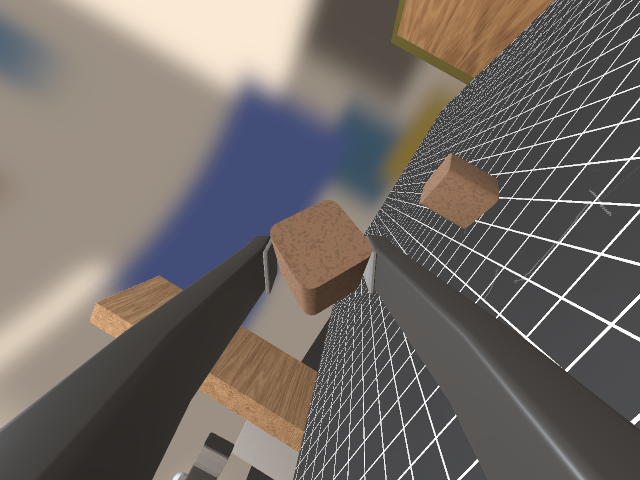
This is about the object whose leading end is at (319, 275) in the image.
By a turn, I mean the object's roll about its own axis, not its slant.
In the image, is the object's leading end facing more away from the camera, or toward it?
away

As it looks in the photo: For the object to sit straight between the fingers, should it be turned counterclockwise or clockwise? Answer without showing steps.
clockwise

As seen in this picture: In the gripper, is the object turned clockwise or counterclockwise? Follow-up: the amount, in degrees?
counterclockwise, 32 degrees
